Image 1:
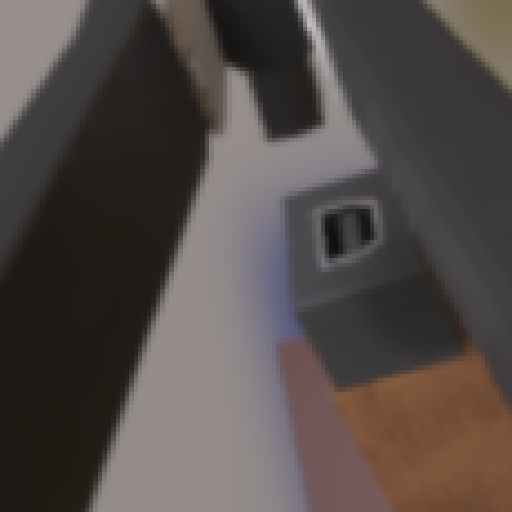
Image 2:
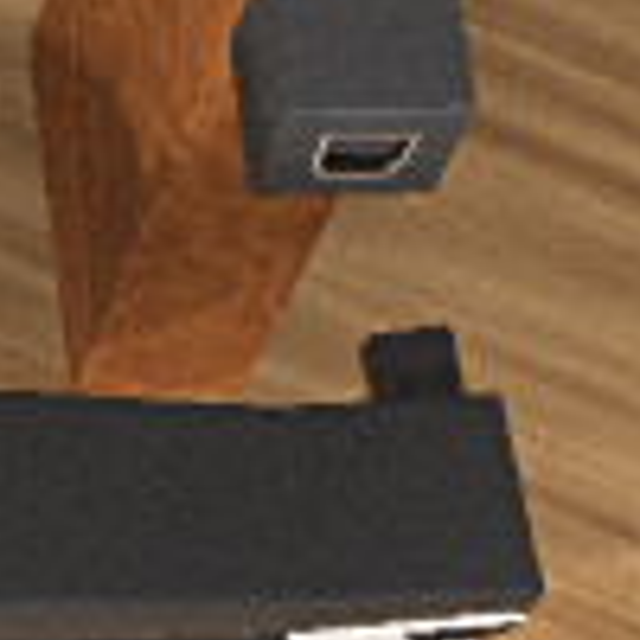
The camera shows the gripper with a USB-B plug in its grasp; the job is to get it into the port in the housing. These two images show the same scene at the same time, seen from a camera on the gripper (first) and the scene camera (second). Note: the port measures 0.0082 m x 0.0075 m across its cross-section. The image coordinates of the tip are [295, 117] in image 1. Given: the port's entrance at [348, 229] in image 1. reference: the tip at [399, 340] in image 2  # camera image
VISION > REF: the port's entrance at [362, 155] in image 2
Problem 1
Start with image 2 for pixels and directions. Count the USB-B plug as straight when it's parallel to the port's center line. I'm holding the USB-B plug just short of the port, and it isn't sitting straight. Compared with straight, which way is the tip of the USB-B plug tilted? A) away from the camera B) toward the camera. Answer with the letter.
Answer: B

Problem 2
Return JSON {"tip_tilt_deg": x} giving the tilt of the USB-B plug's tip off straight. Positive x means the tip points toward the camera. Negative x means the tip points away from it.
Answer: {"tip_tilt_deg": 8}

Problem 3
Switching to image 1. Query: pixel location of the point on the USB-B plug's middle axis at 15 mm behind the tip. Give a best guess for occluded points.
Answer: [266, 17]

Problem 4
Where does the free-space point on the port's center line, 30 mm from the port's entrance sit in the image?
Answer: [267, 65]

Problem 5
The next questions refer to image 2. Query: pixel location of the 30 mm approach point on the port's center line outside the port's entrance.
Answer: [404, 433]

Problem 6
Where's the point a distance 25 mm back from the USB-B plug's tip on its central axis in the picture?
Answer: [455, 587]

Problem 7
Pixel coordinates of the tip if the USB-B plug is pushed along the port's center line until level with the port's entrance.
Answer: [371, 155]

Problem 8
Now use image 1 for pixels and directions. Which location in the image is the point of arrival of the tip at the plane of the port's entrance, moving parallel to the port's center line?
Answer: [347, 224]
